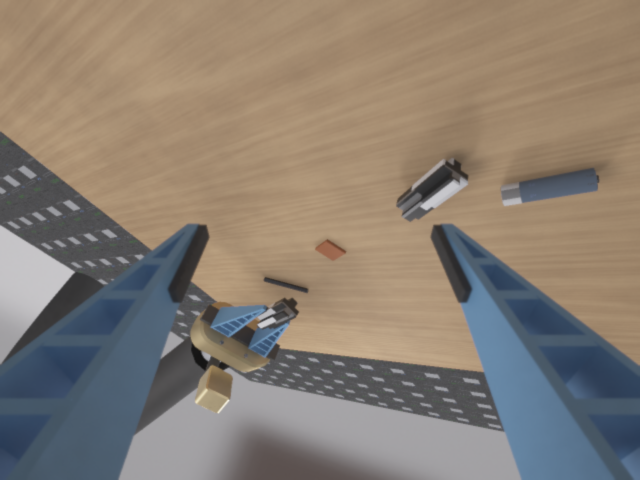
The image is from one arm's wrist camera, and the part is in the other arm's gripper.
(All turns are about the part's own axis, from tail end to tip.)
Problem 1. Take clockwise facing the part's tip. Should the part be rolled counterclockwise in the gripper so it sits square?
Yes
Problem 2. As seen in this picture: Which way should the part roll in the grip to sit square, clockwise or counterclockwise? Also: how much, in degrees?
Counterclockwise, 12°
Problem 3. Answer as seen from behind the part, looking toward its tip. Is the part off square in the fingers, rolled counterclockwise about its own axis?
Yes
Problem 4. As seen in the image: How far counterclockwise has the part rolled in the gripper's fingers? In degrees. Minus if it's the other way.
-12
